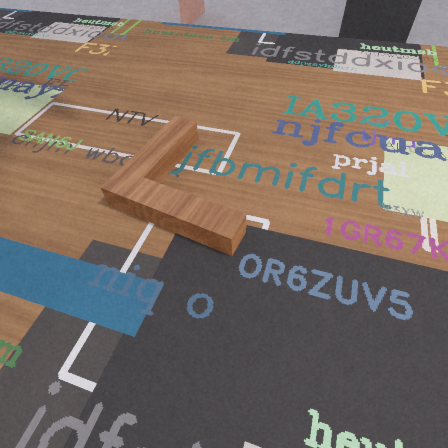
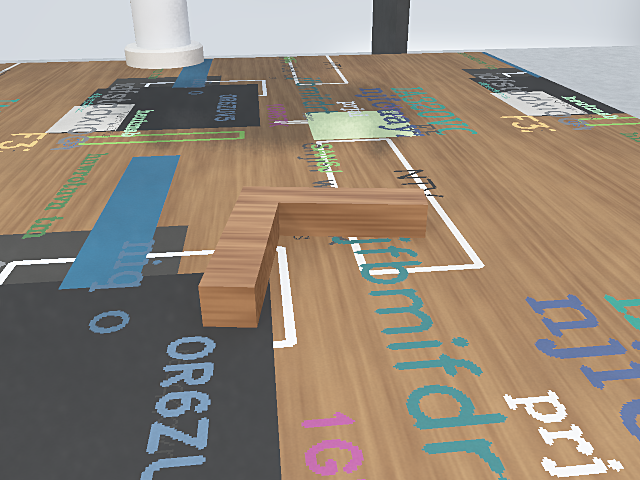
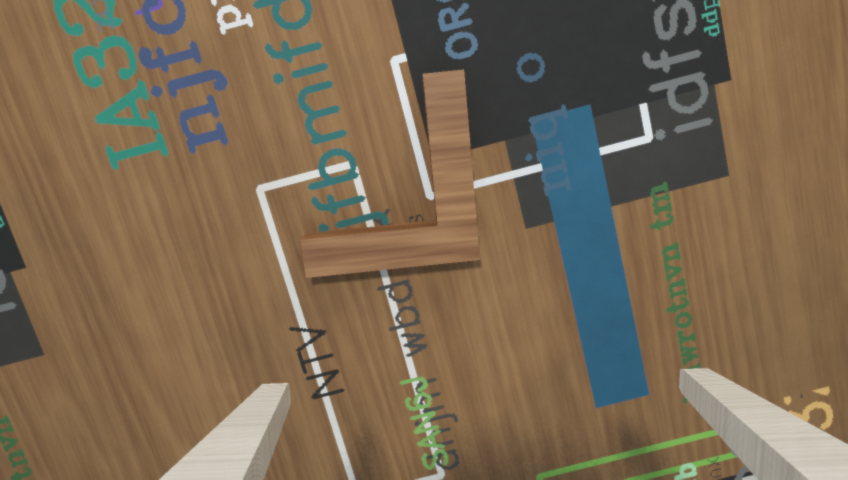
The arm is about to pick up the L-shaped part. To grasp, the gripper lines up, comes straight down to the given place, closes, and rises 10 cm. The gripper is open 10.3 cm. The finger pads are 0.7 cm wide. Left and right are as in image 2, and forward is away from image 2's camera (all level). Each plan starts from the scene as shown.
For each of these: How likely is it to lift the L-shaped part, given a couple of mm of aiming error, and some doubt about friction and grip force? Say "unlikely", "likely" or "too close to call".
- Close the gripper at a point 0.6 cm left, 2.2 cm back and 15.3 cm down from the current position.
too close to call
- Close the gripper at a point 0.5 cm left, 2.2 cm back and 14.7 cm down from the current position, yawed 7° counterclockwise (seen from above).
unlikely
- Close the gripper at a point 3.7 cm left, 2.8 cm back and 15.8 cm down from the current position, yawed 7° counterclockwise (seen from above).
likely
